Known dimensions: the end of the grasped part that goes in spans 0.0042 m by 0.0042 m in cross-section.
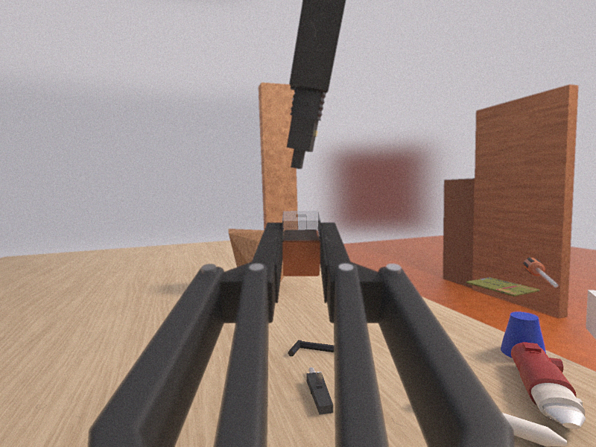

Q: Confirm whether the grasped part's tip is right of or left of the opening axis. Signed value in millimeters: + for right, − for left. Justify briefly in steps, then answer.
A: Tip at x=296, y=168, opening at x=301, y=215
Gap along the axis ≈ 21.0 mm
Pushed straight in, it lands at x=296, y=214
Its miss has a component of 4.4 px left
Scale that way ≈ 2.21 px/mm
Offset = 4.4 / 2.21 = 2.0 mm
Final answer: -2.0
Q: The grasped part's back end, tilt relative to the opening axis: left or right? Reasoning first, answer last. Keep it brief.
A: Tip at x=296, y=168
30 mm back along its center line: x=309, y=96
If it were straight, that would be at x=296, y=95
The difference has a component of 13.2 px right
At about 2.41 px/mm, that's 13.2 / 2.41 = 5.5 mm
Its back end leans asin(5.5 / 30) = 11° that way, so its tip points left
Final answer: Right
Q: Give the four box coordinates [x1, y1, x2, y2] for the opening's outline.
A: [295, 214, 306, 217]
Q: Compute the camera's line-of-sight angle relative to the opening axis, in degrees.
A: 75 degrees
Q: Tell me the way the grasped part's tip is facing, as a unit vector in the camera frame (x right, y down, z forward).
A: [-0.18, 0.95, 0.25]
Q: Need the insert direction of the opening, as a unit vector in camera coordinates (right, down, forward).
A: [0.00, 0.96, 0.29]
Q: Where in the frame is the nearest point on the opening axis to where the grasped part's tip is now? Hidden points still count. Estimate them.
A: x=301, y=168
